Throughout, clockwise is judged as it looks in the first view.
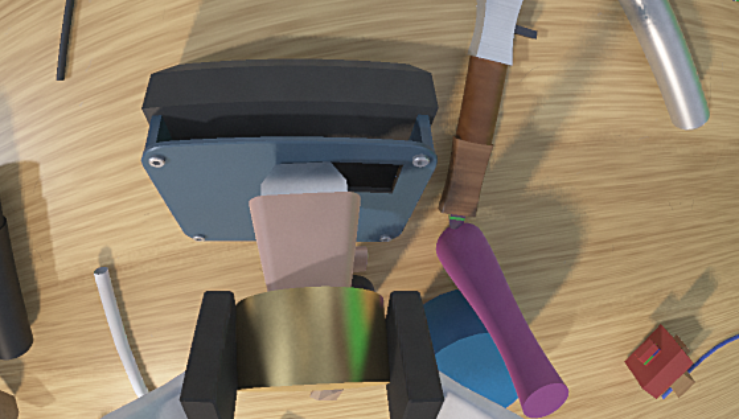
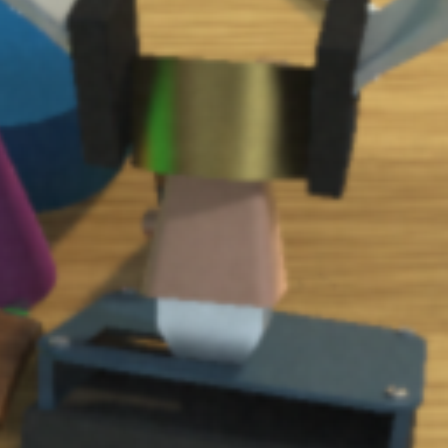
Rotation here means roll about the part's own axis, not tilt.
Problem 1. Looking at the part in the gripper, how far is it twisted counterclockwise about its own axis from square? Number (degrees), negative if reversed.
0
